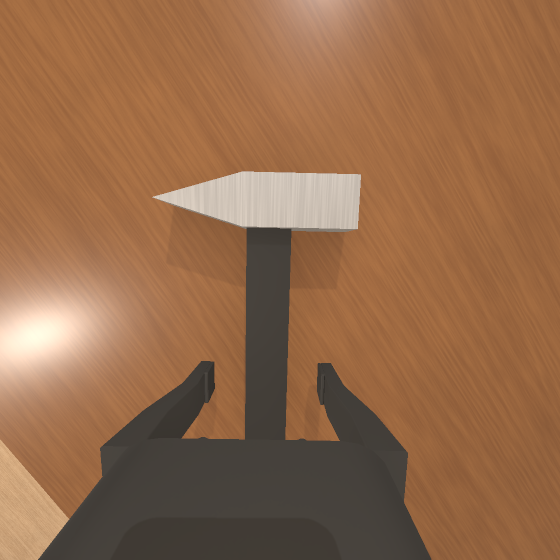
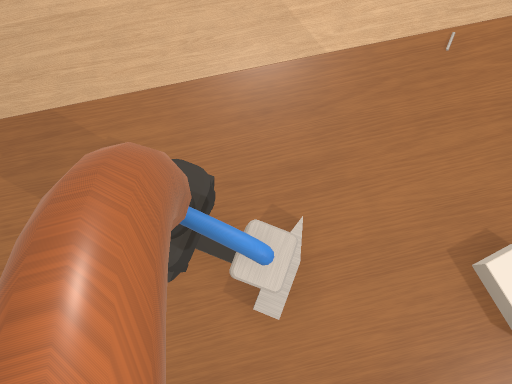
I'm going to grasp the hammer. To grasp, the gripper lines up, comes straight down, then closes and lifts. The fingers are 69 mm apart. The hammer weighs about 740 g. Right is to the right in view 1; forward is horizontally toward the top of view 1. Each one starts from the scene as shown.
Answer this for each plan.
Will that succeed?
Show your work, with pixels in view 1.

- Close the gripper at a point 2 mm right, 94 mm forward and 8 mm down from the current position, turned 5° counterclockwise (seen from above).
Open fingertips: (217, 239) and (321, 230)
Their height above the table: 11 mm
Way in: a finger hits the hammer at (328, 211).
Answer: No

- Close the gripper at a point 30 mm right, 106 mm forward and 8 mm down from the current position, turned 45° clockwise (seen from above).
Open fingertips: (273, 176) and (346, 253)
Their height above the table: 11 mm
Way in: a finger hits the hammer at (260, 179).
Answer: No
